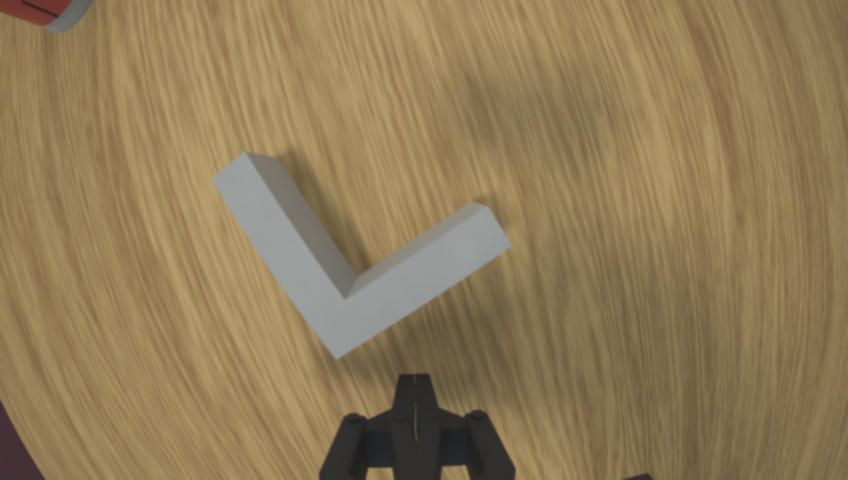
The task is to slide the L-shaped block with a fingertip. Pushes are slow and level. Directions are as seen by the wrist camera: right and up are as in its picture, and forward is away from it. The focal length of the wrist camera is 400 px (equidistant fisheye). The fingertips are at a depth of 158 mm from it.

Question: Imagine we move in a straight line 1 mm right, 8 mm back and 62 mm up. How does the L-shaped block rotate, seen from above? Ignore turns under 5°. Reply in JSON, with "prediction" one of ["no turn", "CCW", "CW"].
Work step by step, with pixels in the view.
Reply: The push goes from (414, 390) to (415, 242).
In the view, it goes mostly up.
The center of mass is at (353, 255).
The push's line passes right of the center of mass.
Pushing up, right of the center of mass, turns it counterclockwise.
Answer: {"prediction": "CCW"}
